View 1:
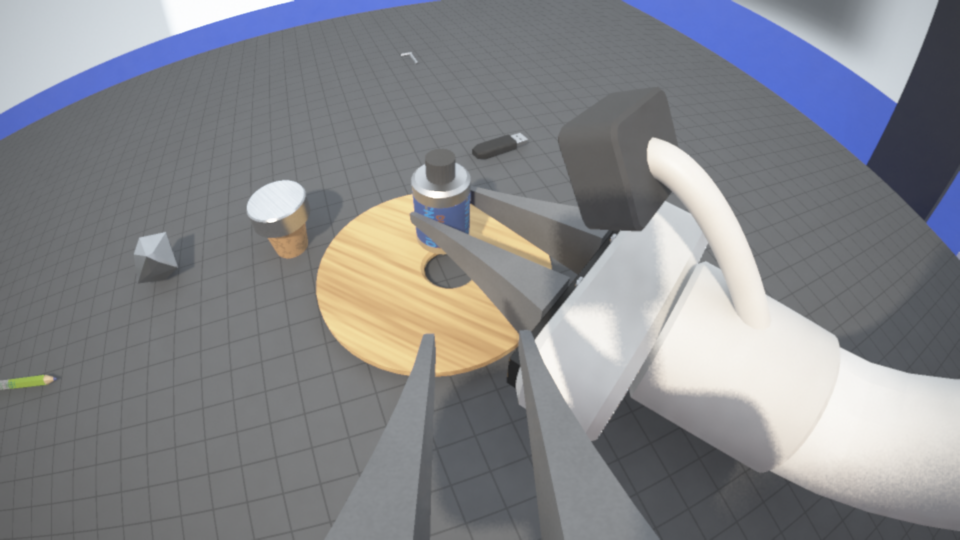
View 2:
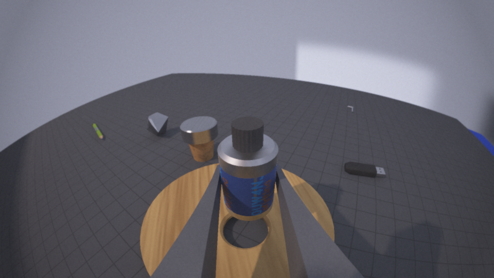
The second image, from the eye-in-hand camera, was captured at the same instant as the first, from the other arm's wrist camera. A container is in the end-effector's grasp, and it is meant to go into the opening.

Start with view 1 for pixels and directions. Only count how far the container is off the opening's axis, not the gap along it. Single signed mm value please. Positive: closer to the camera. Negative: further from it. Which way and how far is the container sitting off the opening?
-7
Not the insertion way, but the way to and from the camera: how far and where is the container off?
7 mm too far from the camera
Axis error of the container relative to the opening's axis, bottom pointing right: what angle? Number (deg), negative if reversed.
-1
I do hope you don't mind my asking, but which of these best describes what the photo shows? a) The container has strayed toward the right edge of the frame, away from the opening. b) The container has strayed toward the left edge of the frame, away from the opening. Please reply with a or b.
b
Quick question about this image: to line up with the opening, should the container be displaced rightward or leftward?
It should be displaced rightward.
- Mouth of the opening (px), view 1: [450, 265]
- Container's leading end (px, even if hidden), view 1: [443, 237]
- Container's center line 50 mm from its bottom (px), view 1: [440, 169]
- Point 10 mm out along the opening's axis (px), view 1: [449, 254]
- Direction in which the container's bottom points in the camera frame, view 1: [-0.02, 0.65, 0.76]
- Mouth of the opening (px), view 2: [245, 227]
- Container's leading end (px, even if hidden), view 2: [248, 203]
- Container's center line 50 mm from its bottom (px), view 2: [247, 137]
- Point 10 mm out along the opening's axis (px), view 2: [244, 219]
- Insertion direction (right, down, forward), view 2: [0.02, 0.87, 0.49]
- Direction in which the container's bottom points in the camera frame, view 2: [0.02, 0.86, 0.50]
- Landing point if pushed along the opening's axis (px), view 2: [249, 219]
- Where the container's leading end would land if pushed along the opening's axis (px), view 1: [444, 257]
